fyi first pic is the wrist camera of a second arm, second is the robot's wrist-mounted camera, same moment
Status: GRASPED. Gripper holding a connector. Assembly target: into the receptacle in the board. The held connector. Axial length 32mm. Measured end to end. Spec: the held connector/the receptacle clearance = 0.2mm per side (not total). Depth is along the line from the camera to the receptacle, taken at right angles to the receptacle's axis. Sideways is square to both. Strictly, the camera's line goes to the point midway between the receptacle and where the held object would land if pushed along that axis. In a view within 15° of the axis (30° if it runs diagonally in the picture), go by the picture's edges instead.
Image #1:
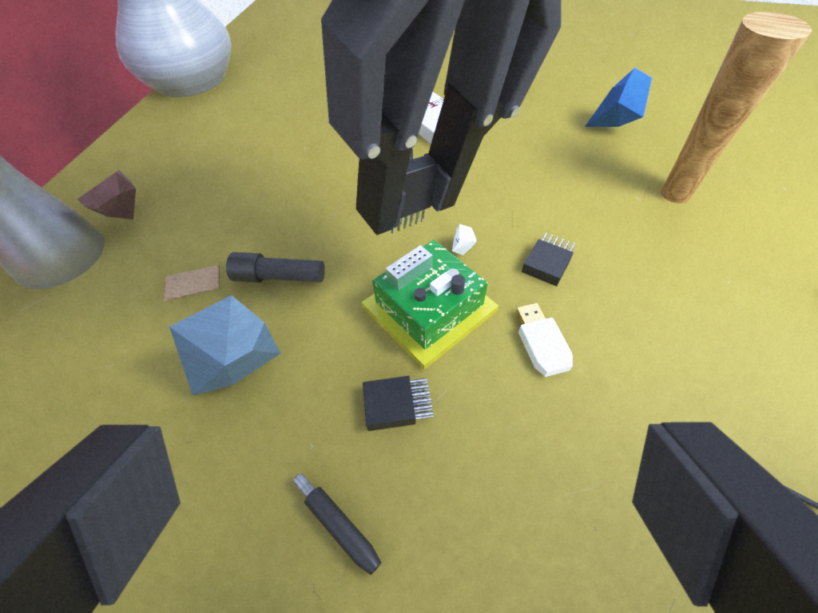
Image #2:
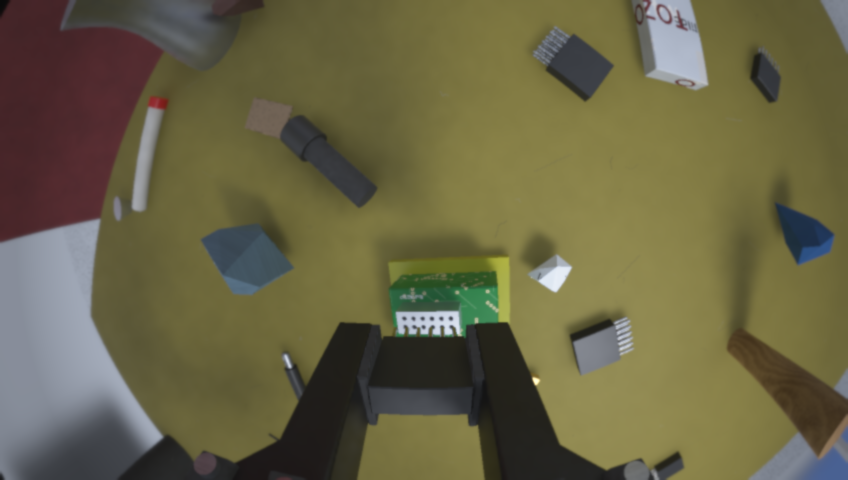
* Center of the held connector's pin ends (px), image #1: (405, 224)
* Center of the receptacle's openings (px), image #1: (409, 261)
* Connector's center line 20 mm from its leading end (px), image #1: (409, 188)
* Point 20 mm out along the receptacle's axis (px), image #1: (407, 233)
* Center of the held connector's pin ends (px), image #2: (424, 334)
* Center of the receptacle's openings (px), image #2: (427, 323)
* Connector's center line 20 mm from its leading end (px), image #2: (422, 372)
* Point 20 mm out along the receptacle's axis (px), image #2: (415, 351)
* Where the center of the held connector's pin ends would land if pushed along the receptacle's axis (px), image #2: (435, 308)
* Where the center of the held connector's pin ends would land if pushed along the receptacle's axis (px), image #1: (406, 252)

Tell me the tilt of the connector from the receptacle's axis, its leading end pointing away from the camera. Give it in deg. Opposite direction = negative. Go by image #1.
-6

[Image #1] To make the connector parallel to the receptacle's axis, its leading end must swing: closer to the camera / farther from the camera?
Farther

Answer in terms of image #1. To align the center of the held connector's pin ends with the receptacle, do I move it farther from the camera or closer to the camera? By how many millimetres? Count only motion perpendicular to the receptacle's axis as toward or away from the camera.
6.6 mm closer

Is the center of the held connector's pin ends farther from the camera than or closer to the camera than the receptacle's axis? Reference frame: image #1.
Farther

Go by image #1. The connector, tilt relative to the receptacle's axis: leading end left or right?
Left

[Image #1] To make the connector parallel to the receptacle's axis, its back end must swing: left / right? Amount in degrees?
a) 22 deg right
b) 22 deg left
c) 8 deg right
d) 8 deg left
d

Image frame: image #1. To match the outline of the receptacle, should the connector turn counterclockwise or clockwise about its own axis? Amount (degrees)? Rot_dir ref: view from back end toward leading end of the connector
4 deg counterclockwise

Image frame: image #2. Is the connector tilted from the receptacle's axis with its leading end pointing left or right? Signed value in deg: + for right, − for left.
-9

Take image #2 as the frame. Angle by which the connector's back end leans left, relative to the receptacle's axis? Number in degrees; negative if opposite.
-9
